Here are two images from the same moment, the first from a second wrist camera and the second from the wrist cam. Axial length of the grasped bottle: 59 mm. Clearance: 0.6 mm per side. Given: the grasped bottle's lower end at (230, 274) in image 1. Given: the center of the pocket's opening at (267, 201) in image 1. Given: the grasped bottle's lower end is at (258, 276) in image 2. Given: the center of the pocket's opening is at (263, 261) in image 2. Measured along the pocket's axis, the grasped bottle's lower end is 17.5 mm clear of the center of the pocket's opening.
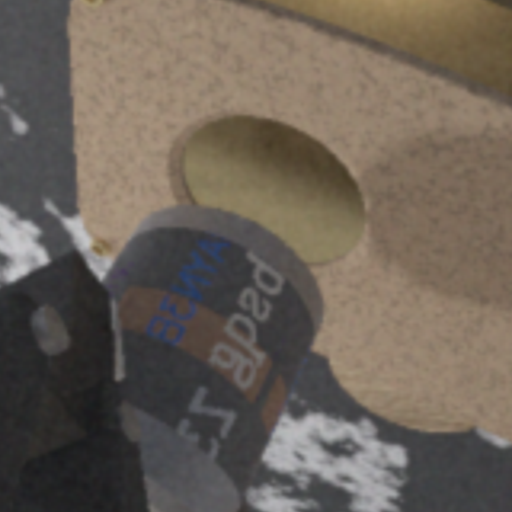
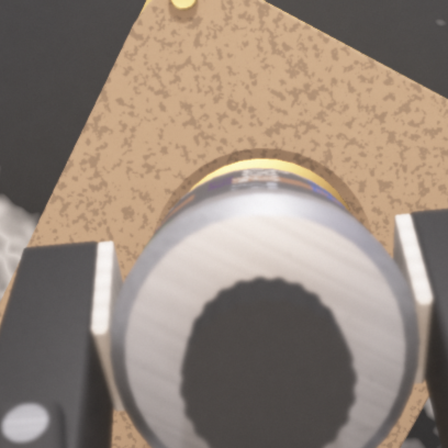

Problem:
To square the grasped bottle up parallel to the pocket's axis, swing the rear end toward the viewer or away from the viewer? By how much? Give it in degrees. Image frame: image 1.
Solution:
0.5 deg toward

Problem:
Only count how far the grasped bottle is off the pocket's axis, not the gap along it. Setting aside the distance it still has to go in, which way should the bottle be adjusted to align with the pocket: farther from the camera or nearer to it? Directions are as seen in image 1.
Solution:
Nearer

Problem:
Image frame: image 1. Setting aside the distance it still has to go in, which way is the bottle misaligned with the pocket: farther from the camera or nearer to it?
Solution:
Farther

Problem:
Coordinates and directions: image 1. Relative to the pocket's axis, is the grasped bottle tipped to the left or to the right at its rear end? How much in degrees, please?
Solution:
0.6 deg right

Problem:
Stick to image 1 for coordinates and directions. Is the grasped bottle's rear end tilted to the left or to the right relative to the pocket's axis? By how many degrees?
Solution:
0.6 deg right
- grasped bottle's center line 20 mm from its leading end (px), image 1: (180, 365)
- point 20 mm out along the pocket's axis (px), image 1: (224, 279)
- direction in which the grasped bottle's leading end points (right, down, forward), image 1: [0.45, -0.79, 0.41]
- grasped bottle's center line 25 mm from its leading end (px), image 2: (261, 310)
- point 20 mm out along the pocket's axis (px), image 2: (267, 282)
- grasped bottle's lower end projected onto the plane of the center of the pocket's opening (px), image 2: (255, 258)
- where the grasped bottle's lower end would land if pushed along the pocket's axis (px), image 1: (267, 207)

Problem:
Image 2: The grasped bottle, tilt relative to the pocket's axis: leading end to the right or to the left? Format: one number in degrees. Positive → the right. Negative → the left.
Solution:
0.8
